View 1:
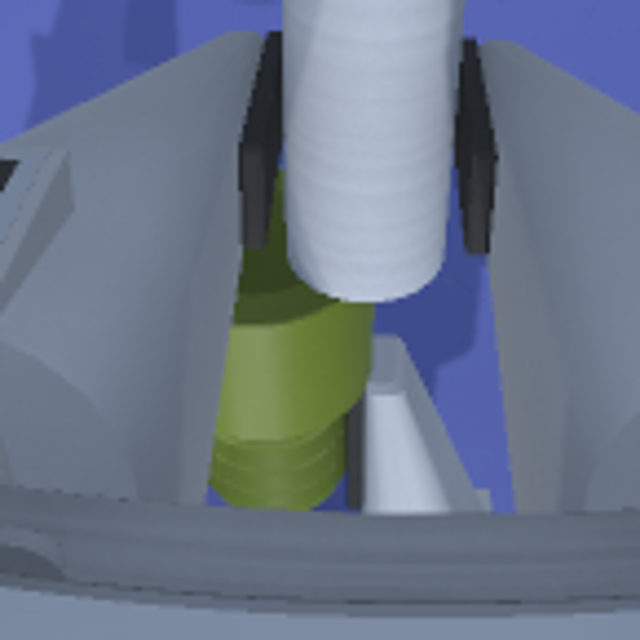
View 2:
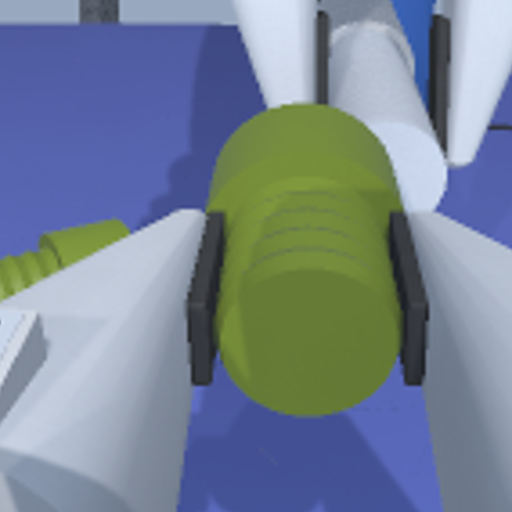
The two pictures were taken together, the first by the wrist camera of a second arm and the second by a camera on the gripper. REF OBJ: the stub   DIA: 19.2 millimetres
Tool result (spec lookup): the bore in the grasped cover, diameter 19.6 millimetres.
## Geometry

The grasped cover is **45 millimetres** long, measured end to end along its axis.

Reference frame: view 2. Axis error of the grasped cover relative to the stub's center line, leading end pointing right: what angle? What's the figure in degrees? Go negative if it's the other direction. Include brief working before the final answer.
Leading end at [303, 189]
30 mm back along its center line: [307, 282]
If it were straight, that would be at [303, 281]
The difference has a component of 3.6 px right
At about 7.62 px/mm, that's 3.6 / 7.62 = 0.5 mm
Its rear end leans asin(0.5 / 30) = 1° that way, so its leading end points left
So: -1

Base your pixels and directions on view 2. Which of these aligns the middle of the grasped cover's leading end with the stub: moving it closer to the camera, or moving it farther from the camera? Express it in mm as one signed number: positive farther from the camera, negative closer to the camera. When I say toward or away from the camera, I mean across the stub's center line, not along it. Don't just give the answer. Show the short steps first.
View 2: leading end at [303, 189], stub at [388, 177]
View 1: leading end at [254, 239], stub at [365, 247]
Let g be the gap along the axis, d the offset away from view 2's camera, and s the offset to the right in view 2
s ≈ -13.8 mm
In view 2 it looks -1.0 mm out along the axis: 0.4 g + 0.91 d + 0.11 s = -1.0
In view 1 it looks -0.4 mm out along the axis: 0.75 g - 0.66 d + 0.07 s = -0.4
Solving: g = 0.9 mm, d = 0.2 mm
So: -0.2
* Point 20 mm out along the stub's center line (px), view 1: [362, 358]
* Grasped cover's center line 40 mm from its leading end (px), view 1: [272, 440]
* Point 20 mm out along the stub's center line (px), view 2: [400, 232]
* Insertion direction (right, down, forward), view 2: [-0.08, -0.36, 0.93]
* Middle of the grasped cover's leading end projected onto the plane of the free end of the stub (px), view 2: [303, 187]
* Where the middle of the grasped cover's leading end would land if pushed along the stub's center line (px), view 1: [254, 233]
